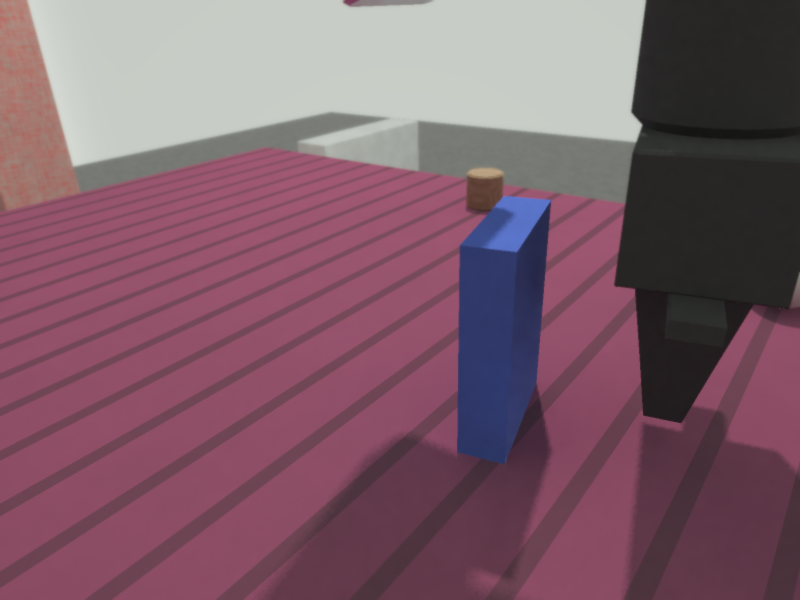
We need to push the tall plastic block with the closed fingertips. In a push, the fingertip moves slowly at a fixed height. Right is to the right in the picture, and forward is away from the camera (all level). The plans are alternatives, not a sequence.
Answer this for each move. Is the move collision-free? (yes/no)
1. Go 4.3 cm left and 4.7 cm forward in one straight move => no
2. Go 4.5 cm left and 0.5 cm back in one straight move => no
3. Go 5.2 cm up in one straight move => yes
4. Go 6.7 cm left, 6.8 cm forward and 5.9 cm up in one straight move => no
